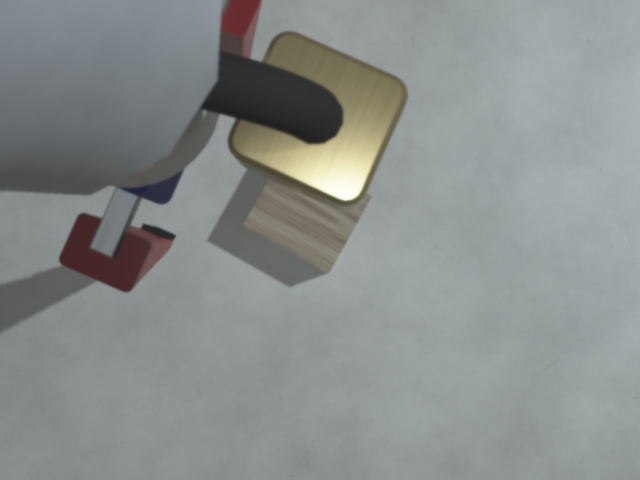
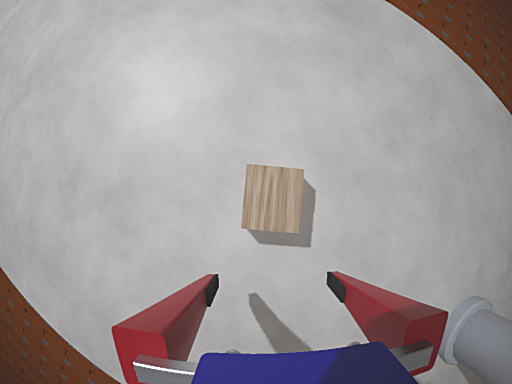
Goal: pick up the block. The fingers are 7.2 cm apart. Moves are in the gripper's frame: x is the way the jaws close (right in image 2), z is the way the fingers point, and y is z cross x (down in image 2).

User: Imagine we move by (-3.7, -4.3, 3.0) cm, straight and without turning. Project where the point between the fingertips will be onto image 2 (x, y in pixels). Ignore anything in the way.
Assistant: (222, 213)

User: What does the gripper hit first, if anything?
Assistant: The block
